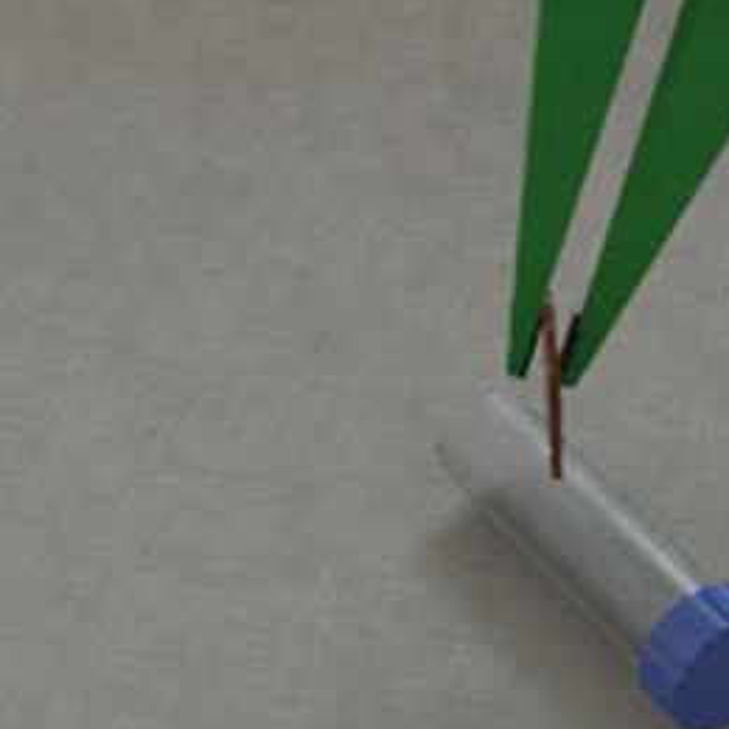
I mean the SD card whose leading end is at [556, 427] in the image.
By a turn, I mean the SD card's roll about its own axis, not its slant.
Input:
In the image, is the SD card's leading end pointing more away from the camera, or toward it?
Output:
Toward
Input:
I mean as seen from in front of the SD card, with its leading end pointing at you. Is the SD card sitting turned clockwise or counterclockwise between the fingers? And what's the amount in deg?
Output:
16° counterclockwise
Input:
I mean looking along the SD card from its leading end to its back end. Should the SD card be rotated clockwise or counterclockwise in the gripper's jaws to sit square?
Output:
Clockwise
